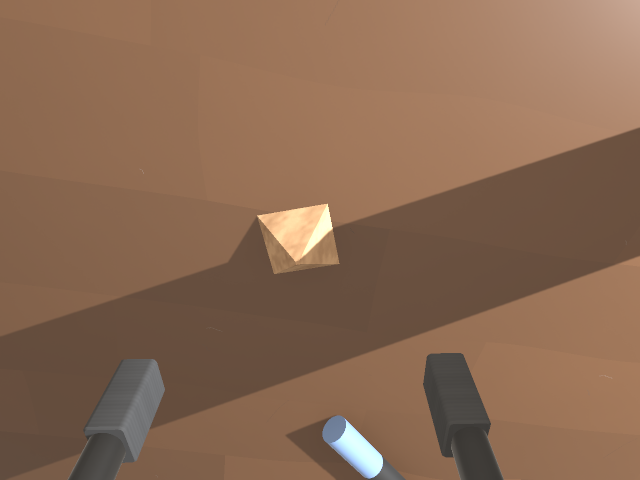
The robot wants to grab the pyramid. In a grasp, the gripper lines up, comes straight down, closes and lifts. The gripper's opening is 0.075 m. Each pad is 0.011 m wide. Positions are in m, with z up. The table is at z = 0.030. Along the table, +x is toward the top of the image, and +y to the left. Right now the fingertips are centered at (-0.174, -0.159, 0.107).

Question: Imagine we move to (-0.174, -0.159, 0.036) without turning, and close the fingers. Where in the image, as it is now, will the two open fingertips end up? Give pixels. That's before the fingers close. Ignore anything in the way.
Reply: (214, 249) and (388, 245)

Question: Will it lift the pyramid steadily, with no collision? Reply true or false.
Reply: false

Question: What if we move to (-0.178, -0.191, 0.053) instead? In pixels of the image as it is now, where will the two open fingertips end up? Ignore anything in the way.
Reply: (287, 279) and (475, 275)

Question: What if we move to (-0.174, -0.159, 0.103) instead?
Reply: (166, 363) and (421, 358)
